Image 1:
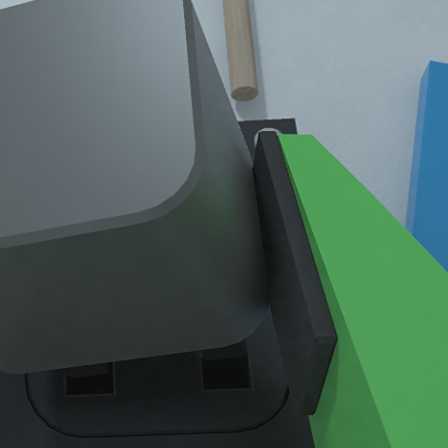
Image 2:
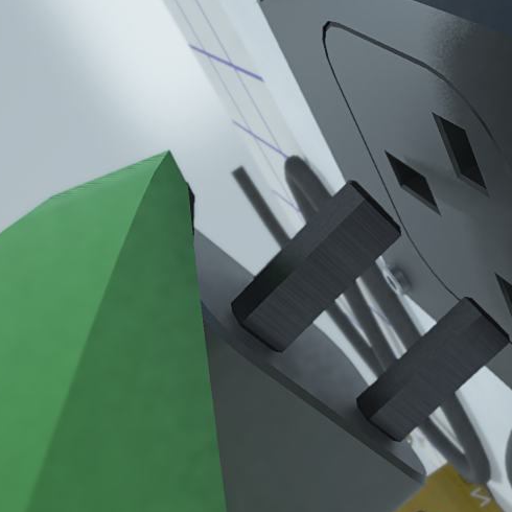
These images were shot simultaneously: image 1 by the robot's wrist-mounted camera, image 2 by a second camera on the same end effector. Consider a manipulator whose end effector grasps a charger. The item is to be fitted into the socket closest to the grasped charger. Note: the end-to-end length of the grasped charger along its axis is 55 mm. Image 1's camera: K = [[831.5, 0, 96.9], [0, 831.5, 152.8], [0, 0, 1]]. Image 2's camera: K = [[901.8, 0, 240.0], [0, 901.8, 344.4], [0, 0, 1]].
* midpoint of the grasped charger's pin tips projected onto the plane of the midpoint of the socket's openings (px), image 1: (154, 309)
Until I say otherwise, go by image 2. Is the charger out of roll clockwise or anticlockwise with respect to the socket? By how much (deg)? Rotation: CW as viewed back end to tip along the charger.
0°
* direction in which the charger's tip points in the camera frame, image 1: [0.34, 0.52, 0.78]
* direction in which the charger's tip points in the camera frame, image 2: [0.69, -0.69, -0.22]
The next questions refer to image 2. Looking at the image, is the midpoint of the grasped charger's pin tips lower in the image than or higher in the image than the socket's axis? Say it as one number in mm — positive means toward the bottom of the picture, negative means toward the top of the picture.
-0.9
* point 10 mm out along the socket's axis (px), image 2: (372, 254)
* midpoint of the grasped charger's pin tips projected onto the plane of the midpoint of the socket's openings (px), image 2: (438, 200)
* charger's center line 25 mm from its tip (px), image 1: (102, 229)
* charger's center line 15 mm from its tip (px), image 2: (308, 316)
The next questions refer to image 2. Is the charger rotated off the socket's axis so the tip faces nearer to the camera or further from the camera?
nearer
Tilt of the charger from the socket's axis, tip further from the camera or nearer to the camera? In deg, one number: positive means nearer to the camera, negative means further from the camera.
13
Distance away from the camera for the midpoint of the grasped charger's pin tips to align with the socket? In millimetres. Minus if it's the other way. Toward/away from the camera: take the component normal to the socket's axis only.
-1.0
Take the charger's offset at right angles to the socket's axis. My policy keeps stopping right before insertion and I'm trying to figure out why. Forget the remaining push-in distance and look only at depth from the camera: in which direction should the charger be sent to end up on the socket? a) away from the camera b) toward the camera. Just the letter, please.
b
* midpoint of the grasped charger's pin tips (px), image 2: (400, 225)
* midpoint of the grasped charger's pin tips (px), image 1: (154, 299)
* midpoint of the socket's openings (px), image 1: (154, 317)
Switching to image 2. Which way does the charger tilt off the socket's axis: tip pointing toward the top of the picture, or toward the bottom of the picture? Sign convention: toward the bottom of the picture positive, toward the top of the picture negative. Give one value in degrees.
-10
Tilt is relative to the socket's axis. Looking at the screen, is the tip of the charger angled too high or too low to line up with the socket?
Too high
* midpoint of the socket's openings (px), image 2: (444, 205)
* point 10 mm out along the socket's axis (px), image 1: (154, 297)
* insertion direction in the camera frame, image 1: [0.06, 0.49, 0.87]
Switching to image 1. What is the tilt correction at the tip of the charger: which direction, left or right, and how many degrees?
Left, 17°
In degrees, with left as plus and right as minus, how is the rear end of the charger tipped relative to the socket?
+17°
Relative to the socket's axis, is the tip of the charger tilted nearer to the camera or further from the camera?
nearer
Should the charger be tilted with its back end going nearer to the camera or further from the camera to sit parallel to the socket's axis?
nearer
